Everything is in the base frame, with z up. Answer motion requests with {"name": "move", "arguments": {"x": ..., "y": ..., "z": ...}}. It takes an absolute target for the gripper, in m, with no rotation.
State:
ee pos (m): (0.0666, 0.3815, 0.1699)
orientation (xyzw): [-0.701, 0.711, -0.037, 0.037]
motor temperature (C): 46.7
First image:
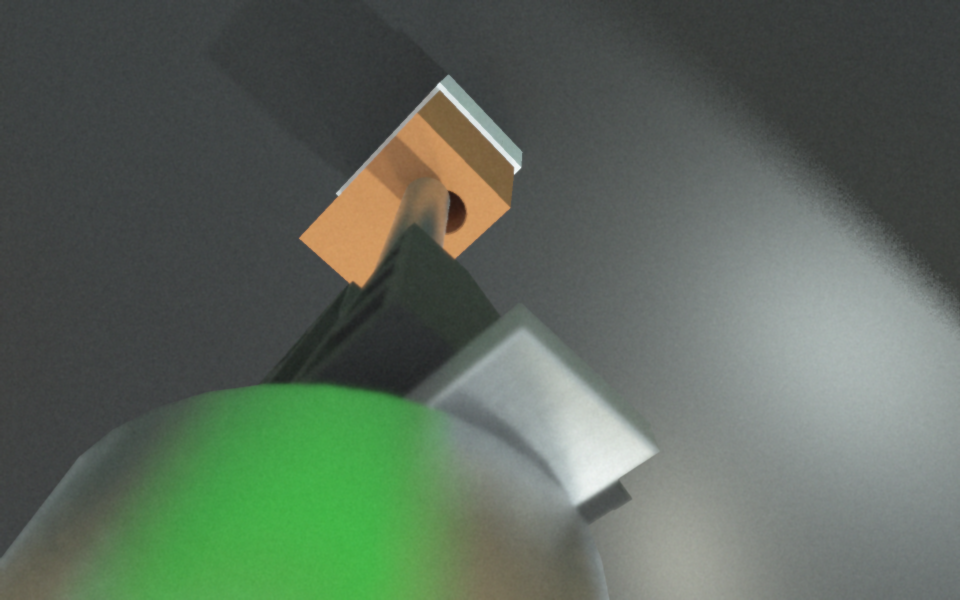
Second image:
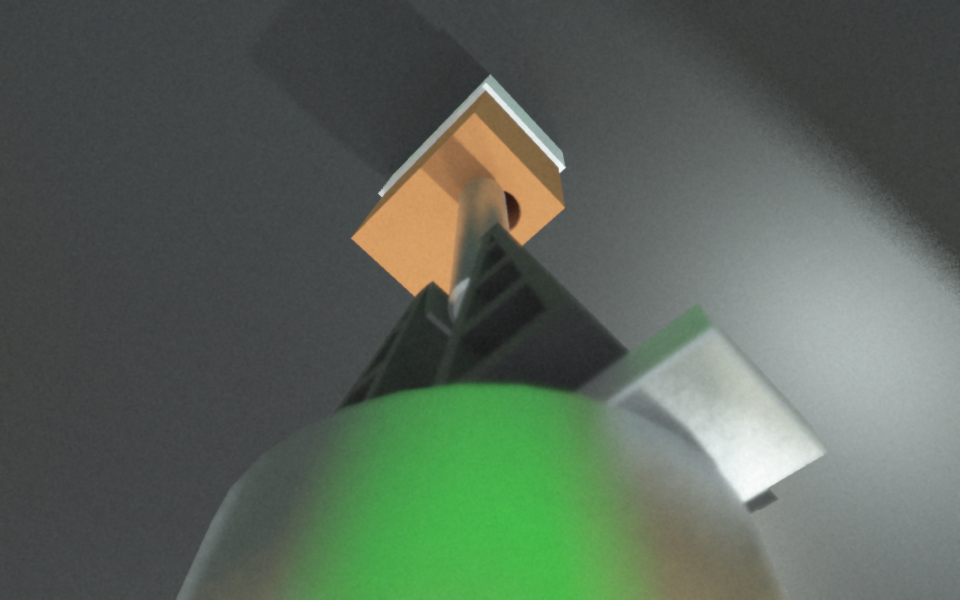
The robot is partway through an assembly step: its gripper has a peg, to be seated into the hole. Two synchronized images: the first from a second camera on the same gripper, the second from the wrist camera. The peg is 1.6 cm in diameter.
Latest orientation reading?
[-0.701, 0.711, -0.037, 0.037]

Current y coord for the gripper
0.3815 m
